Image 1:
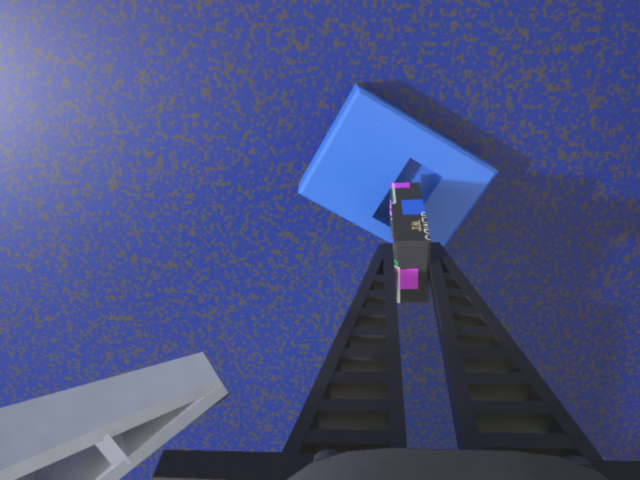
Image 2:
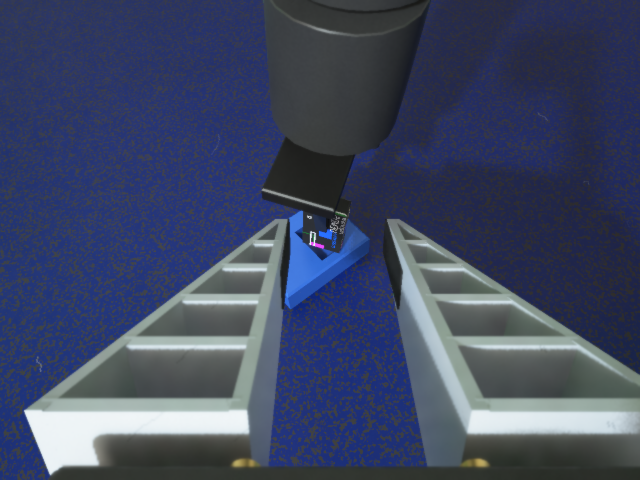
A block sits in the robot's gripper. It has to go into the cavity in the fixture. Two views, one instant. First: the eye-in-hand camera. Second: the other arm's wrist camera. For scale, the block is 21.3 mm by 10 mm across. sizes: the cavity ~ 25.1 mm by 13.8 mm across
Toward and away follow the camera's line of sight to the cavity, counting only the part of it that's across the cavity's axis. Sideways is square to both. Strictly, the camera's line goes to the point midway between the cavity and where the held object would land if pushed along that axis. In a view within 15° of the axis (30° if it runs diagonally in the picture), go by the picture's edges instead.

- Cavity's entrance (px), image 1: (406, 197)
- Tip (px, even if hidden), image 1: (404, 209)
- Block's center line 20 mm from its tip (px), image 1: (407, 237)
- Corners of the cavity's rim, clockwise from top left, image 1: (410, 157), (443, 176), (403, 234), (371, 217)
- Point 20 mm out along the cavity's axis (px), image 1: (416, 216)
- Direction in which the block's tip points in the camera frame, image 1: [0.09, -0.50, 0.86]
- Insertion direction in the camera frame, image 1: [0.01, -0.38, 0.92]
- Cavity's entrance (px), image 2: (317, 239)
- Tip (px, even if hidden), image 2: (323, 241)
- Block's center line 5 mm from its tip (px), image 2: (323, 236)
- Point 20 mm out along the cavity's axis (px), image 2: (315, 218)
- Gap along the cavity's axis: 1.8 mm
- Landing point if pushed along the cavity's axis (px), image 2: (323, 242)
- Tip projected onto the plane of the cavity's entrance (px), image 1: (403, 207)

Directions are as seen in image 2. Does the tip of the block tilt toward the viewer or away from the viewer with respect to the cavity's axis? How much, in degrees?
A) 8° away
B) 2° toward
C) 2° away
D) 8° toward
A

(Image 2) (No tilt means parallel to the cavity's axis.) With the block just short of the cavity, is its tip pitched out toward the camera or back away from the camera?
Back away from the camera

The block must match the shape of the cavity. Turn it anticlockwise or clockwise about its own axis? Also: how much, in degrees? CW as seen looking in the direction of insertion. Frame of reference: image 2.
34° clockwise

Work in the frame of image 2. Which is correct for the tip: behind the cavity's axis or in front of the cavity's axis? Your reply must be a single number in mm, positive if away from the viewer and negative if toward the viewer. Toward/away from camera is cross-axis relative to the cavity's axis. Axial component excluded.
-2.6

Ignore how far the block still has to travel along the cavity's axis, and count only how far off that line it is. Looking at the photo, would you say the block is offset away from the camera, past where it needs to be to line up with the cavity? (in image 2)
No

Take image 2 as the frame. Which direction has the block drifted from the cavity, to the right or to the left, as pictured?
It has drifted to the right.

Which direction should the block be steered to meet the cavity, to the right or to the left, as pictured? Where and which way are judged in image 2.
It should be steered to the left.
